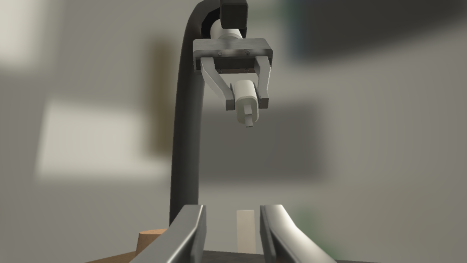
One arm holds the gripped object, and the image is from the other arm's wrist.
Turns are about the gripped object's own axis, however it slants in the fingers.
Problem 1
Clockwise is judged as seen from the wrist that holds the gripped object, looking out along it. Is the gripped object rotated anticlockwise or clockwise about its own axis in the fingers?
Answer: Clockwise
